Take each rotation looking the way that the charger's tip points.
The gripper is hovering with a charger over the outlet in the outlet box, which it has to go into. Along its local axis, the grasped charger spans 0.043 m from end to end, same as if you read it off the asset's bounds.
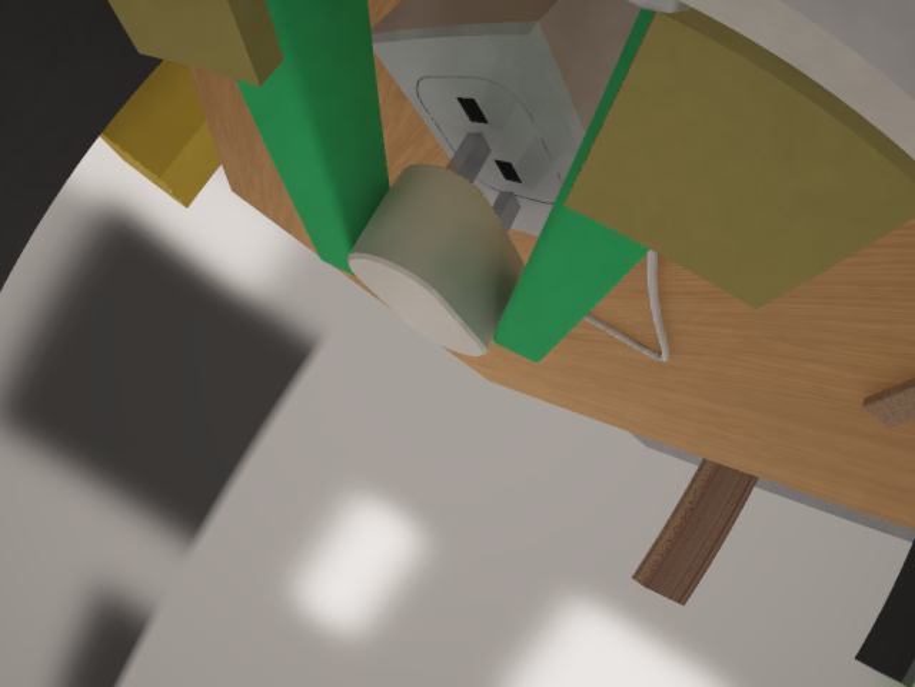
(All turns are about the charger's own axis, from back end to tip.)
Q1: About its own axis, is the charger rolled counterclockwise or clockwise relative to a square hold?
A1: Counterclockwise

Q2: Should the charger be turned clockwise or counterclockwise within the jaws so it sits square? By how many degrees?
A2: Clockwise, 31°
